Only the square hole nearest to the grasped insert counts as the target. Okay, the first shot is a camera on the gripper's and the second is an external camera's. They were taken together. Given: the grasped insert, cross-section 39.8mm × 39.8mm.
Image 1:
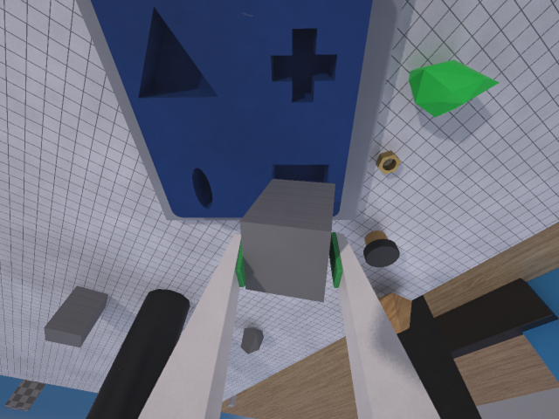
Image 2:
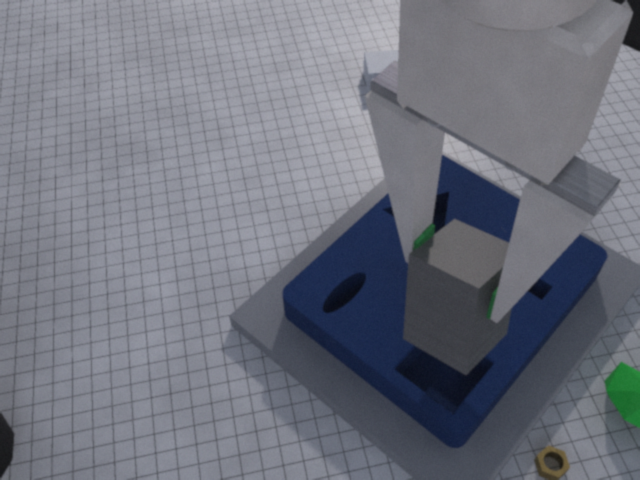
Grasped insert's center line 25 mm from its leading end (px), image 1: (295, 228)
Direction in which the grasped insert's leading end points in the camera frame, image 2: [0.02, 0.81, 0.59]
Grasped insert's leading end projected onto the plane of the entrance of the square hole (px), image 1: (300, 185)
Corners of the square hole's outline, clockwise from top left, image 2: (436, 322), (494, 362), (452, 412), (394, 368)
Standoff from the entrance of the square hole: 29.3 mm
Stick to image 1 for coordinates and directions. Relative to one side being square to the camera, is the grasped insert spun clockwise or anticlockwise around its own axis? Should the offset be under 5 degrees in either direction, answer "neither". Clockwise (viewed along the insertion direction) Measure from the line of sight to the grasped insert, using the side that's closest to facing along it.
Anticlockwise
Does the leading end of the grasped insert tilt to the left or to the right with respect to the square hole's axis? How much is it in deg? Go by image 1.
10.0 degrees right
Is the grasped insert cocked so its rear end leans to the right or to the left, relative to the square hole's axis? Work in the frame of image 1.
Left
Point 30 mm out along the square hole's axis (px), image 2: (451, 339)
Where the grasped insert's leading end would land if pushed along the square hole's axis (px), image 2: (448, 361)
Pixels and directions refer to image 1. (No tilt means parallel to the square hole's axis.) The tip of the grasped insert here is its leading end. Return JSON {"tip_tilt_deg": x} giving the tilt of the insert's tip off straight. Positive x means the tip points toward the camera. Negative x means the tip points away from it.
{"tip_tilt_deg": -12.9}
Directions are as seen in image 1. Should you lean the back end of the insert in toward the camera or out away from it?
away
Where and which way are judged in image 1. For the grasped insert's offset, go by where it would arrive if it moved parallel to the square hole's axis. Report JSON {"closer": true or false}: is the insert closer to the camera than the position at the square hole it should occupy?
{"closer": true}
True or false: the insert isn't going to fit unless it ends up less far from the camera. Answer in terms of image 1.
False
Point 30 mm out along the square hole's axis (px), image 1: (301, 214)
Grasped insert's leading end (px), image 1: (301, 209)
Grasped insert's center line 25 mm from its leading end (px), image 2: (459, 301)
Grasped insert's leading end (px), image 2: (455, 336)
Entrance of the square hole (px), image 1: (300, 189)
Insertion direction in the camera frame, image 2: [0.02, 0.61, 0.79]
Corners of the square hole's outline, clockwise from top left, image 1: (272, 165), (329, 165), (324, 209), (274, 210)
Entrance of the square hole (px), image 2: (444, 365)
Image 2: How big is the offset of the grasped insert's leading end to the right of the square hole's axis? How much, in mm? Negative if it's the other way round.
1.4
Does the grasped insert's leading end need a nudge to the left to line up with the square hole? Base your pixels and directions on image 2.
Yes
